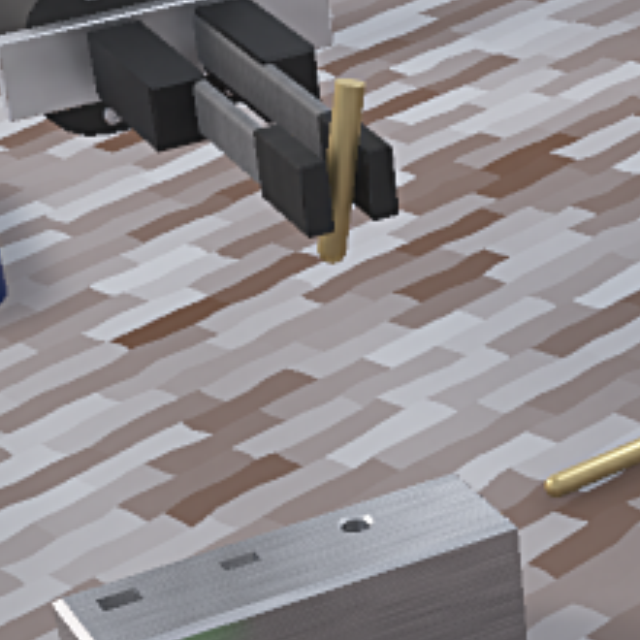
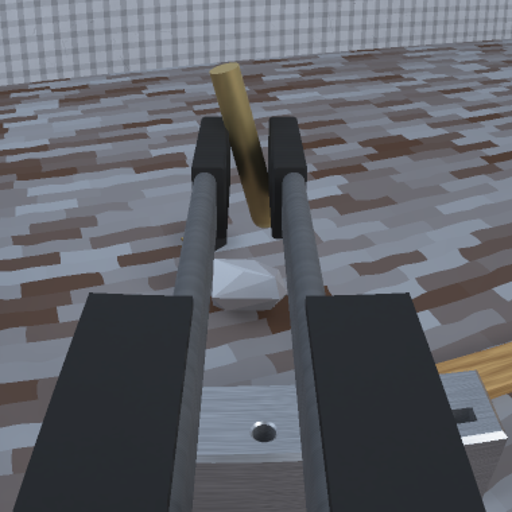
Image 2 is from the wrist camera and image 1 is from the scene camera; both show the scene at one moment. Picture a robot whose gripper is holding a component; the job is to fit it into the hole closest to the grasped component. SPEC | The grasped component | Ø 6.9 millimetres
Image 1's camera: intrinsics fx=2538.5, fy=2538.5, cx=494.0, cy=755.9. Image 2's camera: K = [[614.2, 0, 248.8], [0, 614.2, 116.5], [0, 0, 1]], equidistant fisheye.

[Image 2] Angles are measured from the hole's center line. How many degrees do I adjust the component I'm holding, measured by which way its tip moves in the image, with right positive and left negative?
-14°
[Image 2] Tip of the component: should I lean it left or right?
Left.
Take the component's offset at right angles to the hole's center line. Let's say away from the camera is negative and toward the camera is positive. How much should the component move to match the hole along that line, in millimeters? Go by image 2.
+5 mm
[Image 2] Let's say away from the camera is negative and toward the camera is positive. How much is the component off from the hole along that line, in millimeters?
-5 mm
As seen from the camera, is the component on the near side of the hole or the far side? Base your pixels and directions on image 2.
far
